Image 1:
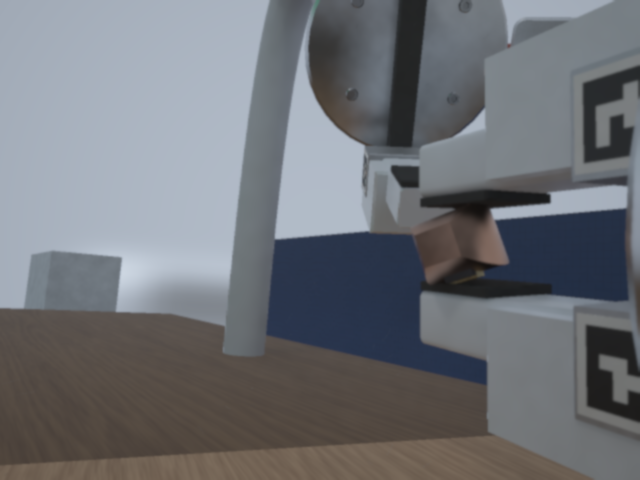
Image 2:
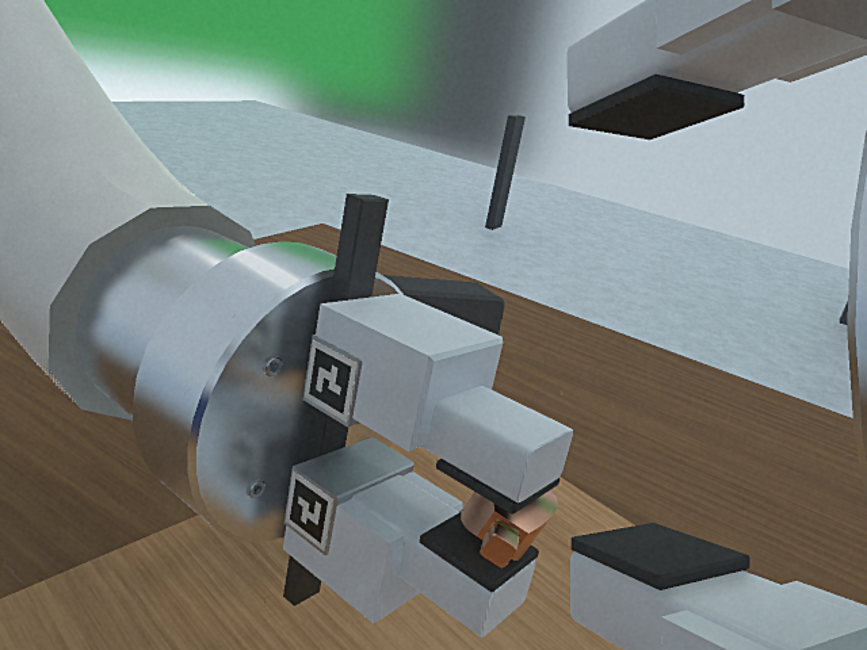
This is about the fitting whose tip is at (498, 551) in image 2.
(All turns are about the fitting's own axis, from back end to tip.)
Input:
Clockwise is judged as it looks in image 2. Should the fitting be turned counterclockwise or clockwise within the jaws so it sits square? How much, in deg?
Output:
Counterclockwise, 18.3°

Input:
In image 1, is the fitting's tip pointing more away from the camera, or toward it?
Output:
Away

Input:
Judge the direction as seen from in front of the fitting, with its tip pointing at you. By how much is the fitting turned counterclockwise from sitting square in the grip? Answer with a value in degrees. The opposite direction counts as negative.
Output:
-18.3

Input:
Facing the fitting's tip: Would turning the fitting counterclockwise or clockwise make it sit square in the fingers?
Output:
Counterclockwise

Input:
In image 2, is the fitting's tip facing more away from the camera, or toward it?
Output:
Toward

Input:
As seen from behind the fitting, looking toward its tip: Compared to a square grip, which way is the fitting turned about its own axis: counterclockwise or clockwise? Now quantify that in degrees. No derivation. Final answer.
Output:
Counterclockwise, 18.3°
